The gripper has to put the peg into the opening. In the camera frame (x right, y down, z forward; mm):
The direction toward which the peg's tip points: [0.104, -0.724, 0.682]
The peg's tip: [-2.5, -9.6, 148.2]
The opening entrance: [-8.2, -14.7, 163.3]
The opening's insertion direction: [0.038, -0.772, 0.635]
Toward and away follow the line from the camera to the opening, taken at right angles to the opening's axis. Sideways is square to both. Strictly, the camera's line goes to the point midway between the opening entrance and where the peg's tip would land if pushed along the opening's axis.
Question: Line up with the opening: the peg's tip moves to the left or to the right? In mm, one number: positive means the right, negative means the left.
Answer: -5
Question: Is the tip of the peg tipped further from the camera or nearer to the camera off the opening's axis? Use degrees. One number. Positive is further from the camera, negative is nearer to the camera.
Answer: +4
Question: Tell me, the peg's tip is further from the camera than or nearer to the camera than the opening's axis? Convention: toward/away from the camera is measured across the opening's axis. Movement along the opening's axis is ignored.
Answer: nearer
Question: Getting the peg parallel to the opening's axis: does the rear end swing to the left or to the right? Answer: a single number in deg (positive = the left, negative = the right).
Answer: -4
